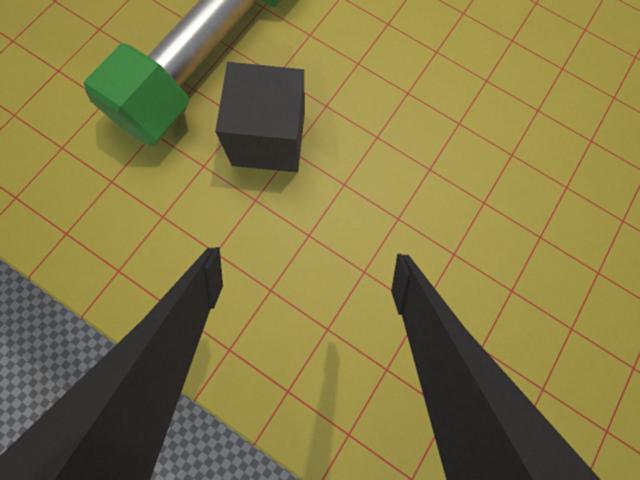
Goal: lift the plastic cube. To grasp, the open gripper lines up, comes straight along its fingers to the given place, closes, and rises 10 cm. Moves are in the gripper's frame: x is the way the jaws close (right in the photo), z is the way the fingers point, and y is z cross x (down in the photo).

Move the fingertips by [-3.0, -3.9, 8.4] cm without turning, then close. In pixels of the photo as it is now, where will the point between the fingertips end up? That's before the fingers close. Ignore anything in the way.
[258, 124]

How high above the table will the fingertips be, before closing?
4.5 cm

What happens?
It's held firmly, and lifts cleanly.

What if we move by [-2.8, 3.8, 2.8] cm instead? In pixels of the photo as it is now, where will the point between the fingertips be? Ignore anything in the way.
[250, 302]

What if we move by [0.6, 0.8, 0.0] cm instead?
[322, 288]

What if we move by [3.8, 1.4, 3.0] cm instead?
[388, 264]

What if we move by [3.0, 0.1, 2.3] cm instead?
[376, 245]
